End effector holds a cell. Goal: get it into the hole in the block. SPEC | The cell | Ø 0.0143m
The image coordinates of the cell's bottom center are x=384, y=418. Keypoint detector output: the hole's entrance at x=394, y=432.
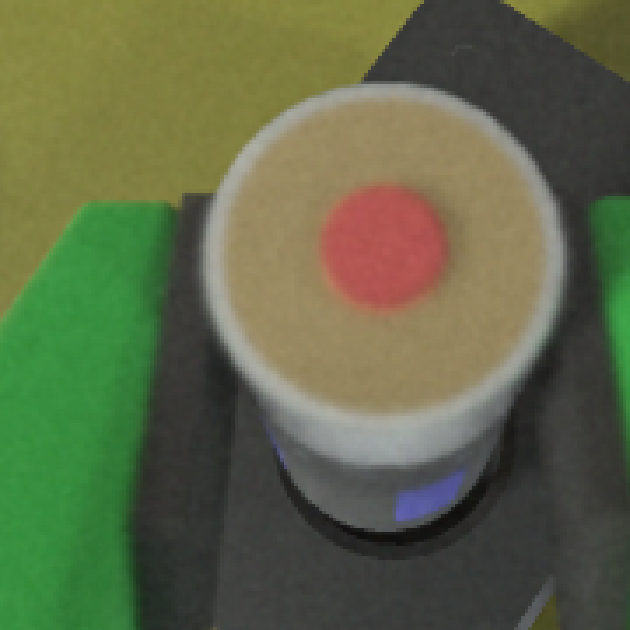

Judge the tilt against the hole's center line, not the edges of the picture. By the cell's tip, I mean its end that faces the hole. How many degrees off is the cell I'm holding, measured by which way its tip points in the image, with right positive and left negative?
-5°

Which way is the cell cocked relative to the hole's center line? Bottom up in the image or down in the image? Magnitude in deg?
0 degrees
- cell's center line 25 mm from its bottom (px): x=384, y=355
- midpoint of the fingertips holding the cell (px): x=384, y=292
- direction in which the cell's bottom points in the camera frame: [0.00, 0.33, 0.94]

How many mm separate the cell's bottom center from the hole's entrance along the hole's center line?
Hard to tell when looking along the axis: about 0 to 10 mm. A side view would settle it.
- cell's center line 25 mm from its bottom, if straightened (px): x=340, y=352
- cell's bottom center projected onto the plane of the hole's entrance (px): x=394, y=432
